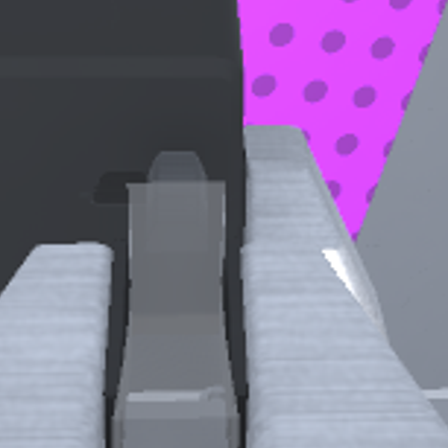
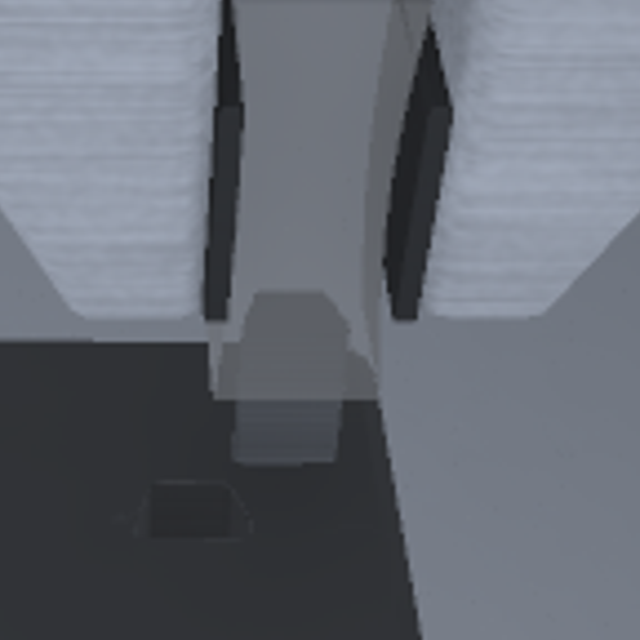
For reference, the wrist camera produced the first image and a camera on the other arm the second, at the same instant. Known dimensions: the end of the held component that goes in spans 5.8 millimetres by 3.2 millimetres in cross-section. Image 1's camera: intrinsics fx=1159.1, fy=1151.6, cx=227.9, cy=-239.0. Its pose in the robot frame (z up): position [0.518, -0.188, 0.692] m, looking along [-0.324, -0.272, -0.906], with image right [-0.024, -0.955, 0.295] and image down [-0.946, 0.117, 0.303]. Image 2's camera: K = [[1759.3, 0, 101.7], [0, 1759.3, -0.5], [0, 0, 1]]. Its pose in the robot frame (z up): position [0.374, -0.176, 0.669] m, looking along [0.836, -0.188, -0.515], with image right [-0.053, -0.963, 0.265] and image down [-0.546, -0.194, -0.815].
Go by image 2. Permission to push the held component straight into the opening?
No. Shift the held component 4.7 mm left and 4.4 mm toward the camera. Then push it straight in.

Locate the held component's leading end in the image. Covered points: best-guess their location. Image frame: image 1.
(176, 164)

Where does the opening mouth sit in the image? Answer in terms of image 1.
(124, 188)

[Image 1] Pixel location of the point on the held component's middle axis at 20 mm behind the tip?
(176, 323)

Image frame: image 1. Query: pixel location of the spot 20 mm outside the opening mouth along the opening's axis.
(113, 348)

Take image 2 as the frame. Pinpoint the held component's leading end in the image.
(281, 442)

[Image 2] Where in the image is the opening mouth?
(192, 509)

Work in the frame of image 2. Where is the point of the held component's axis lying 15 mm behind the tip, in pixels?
(300, 241)

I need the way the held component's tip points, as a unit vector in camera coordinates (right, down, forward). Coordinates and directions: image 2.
[-0.01, 0.84, 0.55]

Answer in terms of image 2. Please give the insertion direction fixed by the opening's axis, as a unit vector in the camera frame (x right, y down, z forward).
[-0.01, 0.84, 0.55]

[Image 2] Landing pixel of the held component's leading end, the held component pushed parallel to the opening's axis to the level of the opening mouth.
(280, 457)

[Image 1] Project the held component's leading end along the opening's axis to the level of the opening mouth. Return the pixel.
(177, 156)

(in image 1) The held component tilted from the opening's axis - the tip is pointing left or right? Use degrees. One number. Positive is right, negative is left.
0
